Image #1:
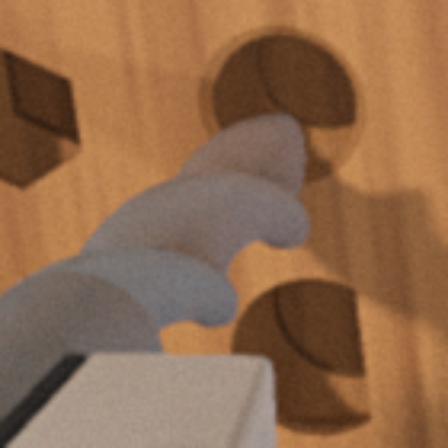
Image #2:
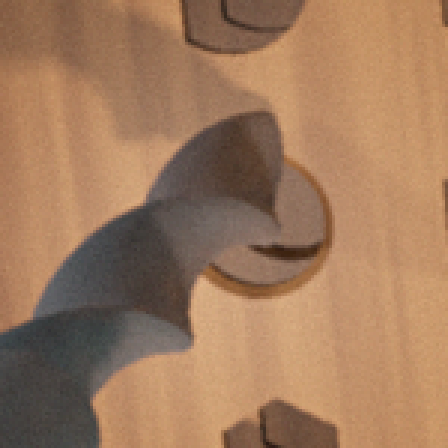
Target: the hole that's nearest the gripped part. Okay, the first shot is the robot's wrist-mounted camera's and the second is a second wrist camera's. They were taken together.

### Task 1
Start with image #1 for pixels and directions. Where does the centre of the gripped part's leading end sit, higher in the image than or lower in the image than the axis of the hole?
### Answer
lower

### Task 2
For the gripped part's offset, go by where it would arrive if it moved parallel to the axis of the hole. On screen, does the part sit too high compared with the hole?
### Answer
No

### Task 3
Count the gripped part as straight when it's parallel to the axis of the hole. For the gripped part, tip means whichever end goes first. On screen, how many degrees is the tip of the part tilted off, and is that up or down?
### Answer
5°, down

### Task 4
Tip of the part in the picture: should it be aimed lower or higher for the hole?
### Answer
higher

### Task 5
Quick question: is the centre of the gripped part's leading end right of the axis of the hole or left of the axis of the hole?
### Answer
left

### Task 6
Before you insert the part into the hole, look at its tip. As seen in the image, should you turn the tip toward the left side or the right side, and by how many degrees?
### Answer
The right side, 3 degrees

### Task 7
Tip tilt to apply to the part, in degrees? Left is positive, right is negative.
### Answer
-3°
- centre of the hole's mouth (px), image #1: (282, 106)
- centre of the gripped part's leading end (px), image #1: (272, 176)
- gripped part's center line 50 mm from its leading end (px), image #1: (135, 301)
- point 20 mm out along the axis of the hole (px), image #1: (226, 162)
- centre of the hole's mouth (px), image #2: (255, 223)
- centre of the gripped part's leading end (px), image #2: (253, 168)
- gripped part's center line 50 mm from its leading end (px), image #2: (90, 346)
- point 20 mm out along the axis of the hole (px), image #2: (209, 271)
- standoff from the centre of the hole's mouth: 3 mm
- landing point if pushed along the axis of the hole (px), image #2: (259, 163)
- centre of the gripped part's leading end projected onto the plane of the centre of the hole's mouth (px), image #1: (279, 169)

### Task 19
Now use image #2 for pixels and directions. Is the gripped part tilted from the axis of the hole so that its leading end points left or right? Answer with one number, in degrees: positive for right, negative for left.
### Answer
3

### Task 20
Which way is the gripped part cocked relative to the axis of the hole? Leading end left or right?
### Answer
right
